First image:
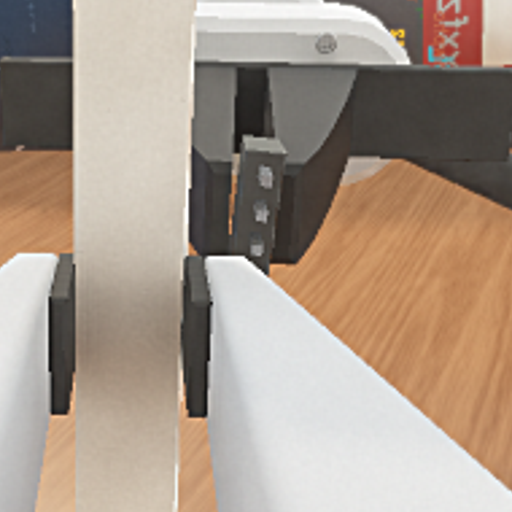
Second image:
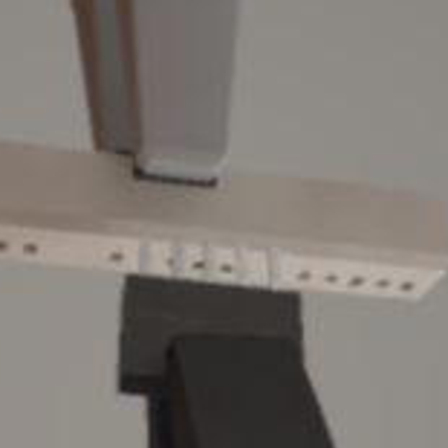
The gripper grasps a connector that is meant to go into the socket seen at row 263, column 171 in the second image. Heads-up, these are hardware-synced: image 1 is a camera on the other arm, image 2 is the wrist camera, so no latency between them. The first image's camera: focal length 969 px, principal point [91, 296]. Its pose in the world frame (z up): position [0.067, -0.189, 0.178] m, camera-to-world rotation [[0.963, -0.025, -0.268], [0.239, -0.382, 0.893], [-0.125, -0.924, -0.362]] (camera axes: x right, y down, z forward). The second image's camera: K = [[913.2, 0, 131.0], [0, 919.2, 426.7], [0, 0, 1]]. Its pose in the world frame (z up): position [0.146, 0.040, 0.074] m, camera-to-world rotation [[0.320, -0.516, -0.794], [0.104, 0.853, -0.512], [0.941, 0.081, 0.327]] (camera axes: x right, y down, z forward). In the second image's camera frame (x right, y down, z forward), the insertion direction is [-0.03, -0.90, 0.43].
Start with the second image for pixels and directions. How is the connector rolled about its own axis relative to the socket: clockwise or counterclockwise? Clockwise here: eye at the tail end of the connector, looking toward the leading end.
counterclockwise
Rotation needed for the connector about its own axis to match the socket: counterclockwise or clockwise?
clockwise
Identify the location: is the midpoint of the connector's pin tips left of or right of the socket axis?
right
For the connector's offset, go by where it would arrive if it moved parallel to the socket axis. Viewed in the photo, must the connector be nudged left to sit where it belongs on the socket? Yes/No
Yes
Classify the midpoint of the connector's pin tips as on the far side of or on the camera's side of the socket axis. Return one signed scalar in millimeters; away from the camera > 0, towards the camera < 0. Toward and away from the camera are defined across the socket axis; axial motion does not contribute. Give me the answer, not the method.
-16.5
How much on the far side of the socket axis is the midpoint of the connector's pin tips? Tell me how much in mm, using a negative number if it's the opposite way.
-16.5
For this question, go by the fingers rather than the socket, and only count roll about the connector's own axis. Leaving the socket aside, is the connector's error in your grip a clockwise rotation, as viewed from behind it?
No
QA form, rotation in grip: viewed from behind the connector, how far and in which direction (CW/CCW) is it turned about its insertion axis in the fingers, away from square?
4° CCW
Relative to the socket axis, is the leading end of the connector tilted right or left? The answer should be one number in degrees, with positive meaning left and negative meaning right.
-4
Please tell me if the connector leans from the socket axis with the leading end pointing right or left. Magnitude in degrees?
4 deg right
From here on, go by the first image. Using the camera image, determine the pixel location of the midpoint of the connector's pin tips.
[257, 250]
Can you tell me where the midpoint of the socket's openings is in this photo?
[130, 271]
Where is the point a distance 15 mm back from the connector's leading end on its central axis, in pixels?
[252, 228]
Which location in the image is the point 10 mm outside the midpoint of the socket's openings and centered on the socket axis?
[136, 250]
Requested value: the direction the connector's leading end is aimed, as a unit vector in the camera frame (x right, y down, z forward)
[-0.12, 0.28, -0.95]
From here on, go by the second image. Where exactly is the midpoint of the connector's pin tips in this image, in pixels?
[210, 243]
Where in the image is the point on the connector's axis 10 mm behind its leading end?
[210, 297]
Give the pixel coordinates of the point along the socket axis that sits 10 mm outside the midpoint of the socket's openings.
[174, 312]
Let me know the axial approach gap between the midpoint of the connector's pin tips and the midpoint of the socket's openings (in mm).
8.6
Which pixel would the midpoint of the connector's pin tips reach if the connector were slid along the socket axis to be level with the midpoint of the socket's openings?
[206, 199]
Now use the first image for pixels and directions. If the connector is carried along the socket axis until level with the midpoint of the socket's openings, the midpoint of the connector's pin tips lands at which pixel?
[258, 269]
